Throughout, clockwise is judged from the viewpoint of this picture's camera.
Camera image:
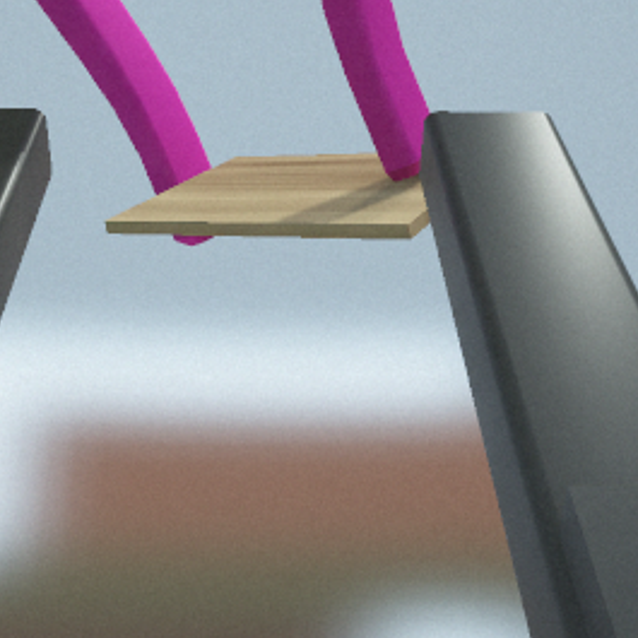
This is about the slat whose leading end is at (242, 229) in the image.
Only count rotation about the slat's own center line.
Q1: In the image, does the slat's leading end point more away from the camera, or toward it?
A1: Toward
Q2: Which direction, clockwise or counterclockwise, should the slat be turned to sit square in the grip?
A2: Counterclockwise
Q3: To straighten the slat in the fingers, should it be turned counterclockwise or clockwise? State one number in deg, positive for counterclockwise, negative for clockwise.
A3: 16
